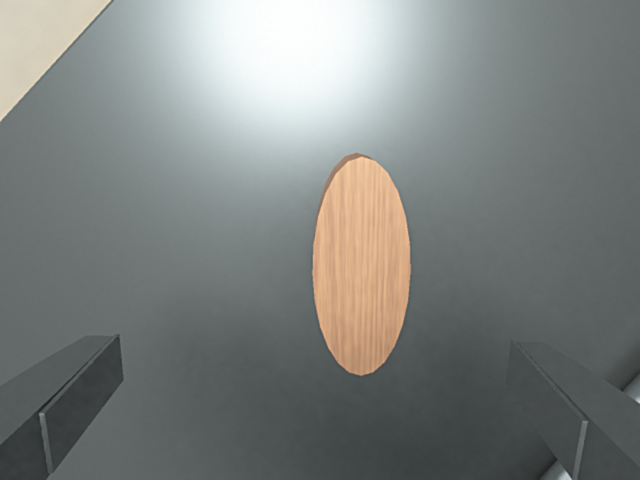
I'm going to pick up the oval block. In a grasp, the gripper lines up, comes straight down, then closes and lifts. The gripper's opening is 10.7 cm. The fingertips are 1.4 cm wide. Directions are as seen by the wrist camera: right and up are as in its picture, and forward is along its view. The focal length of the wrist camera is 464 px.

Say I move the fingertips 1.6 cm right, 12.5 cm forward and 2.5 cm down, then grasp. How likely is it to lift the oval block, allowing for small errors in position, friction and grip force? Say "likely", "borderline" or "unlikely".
borderline

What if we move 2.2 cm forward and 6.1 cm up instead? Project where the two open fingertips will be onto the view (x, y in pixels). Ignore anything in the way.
(150, 152) and (480, 157)

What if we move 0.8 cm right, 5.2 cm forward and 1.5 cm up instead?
(198, 284) and (472, 288)

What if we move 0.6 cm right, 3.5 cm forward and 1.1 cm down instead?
(180, 362) and (483, 366)

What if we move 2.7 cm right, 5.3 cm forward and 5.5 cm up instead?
(248, 182) and (521, 186)

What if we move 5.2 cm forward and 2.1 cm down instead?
(178, 378) and (453, 382)

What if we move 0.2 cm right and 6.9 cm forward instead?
(195, 315) and (446, 319)

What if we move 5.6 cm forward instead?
(182, 321) and (450, 325)
